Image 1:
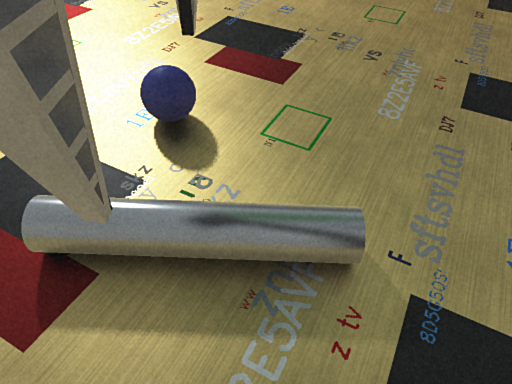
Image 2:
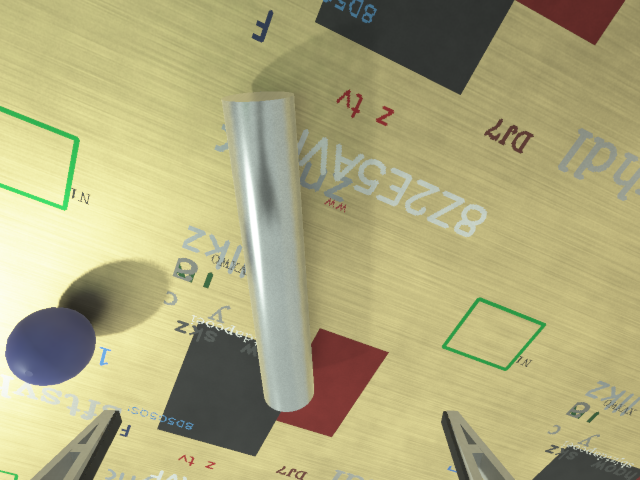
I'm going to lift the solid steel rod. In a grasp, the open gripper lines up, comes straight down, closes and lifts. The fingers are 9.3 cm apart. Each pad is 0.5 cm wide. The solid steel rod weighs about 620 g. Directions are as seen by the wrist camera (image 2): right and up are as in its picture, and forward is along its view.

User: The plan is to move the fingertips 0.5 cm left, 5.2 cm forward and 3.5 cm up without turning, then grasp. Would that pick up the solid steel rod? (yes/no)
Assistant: no

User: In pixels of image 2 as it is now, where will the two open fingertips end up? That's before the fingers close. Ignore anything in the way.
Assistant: (169, 279) and (393, 280)

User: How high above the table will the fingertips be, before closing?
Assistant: 2.5 cm

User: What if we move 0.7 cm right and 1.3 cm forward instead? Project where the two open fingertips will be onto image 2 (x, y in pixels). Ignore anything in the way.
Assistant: (162, 399) and (452, 399)

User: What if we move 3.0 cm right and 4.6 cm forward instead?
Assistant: (250, 366) and (481, 367)

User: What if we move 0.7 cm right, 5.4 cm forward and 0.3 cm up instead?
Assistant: (198, 353) and (419, 354)
